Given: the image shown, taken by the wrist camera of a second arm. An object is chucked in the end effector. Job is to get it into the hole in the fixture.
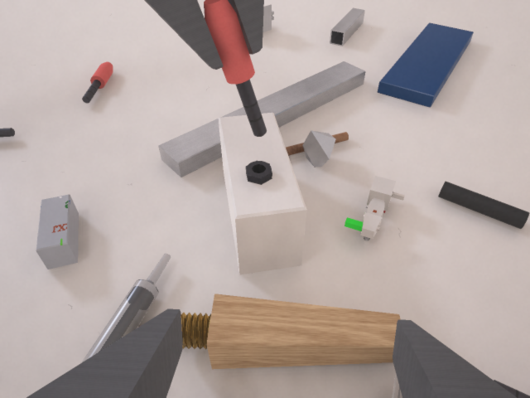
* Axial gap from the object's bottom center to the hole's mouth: 24.7 mm
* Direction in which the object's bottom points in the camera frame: [0.26, 0.68, 0.68]
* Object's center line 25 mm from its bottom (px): [244, 86]
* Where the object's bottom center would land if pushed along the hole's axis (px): [261, 174]
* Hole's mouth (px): [258, 168]
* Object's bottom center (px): [260, 133]

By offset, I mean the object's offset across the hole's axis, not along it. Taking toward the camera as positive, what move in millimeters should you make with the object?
-4.6 mm

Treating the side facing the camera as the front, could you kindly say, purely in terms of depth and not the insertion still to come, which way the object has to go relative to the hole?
Toward the back

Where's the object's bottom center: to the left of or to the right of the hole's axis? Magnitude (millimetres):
Right, 1.3 mm

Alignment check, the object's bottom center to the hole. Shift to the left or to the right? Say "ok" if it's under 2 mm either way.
ok
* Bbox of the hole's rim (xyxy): [251, 164, 265, 173]
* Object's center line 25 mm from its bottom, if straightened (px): [260, 84]
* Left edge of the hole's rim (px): [251, 168]
